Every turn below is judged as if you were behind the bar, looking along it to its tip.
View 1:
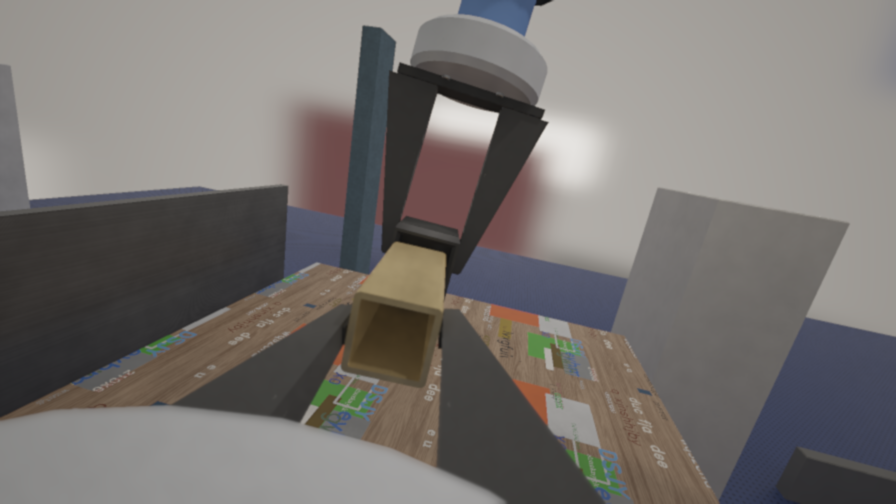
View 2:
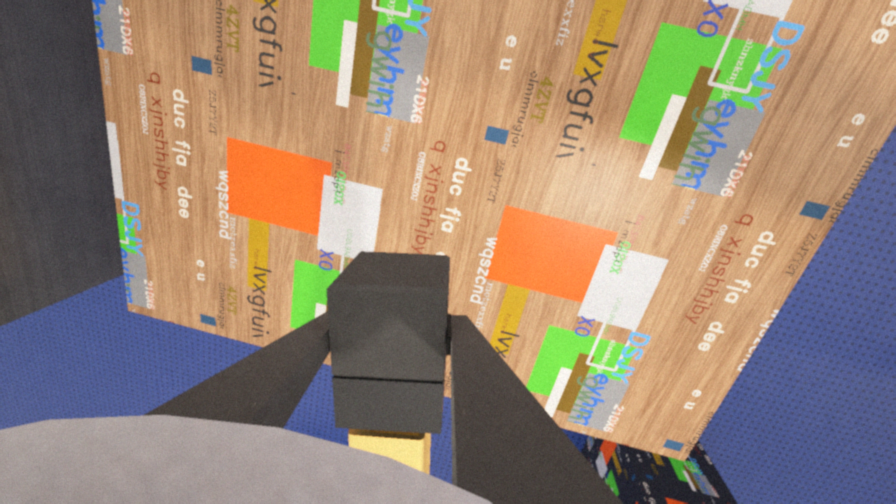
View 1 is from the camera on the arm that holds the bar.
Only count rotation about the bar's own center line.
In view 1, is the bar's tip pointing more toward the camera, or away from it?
away

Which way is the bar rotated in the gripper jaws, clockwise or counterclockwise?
clockwise
